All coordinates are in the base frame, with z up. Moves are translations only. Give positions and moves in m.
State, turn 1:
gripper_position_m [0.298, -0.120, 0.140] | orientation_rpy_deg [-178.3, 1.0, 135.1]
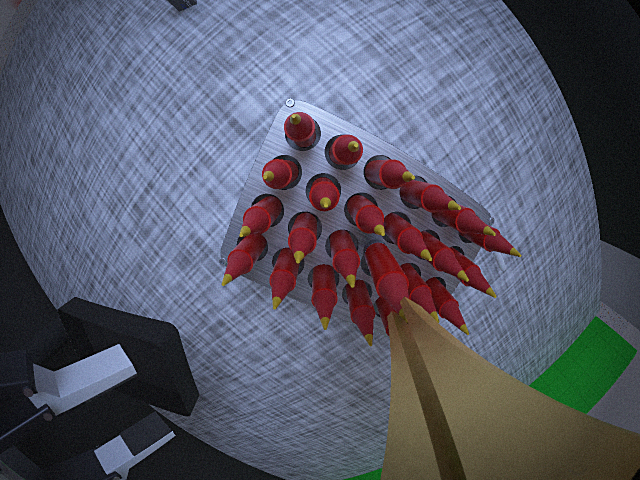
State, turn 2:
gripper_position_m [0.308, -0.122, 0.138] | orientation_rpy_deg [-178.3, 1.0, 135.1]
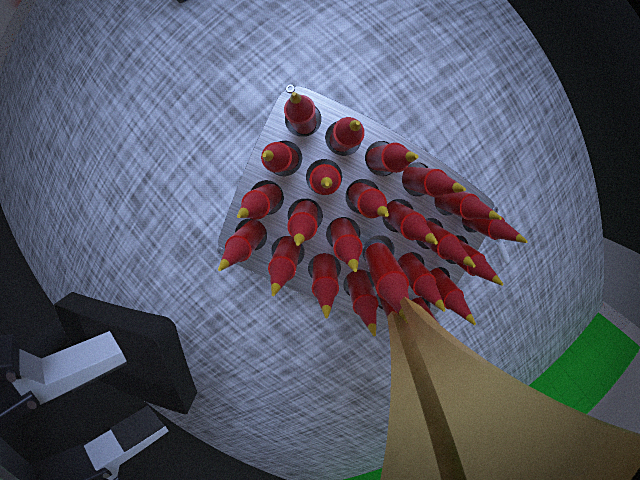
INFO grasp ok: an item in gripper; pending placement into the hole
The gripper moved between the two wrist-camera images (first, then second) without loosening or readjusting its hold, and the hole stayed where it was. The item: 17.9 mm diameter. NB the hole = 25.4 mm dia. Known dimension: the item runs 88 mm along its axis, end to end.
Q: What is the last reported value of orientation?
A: [-178.3, 1.0, 135.1]
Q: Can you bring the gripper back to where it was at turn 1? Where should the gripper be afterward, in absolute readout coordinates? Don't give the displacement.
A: [0.298, -0.120, 0.140]
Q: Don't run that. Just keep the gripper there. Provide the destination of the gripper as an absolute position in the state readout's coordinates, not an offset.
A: [0.308, -0.122, 0.138]
